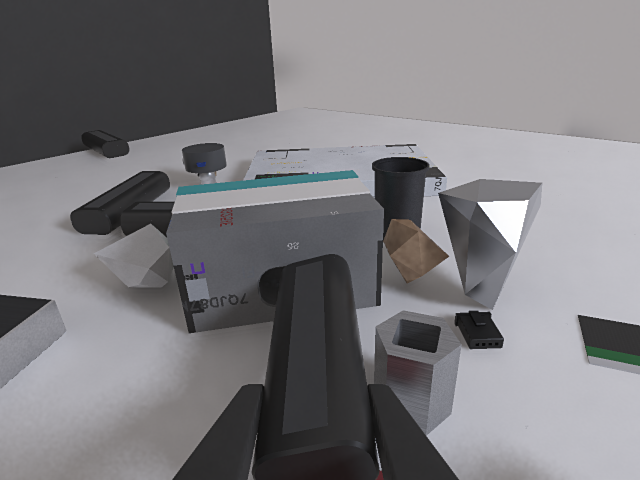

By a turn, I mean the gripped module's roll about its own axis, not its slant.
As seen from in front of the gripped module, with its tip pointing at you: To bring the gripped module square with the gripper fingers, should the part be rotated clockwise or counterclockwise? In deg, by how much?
counterclockwise, 16 degrees

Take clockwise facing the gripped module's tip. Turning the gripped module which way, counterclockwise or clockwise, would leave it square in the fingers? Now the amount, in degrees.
counterclockwise, 16 degrees
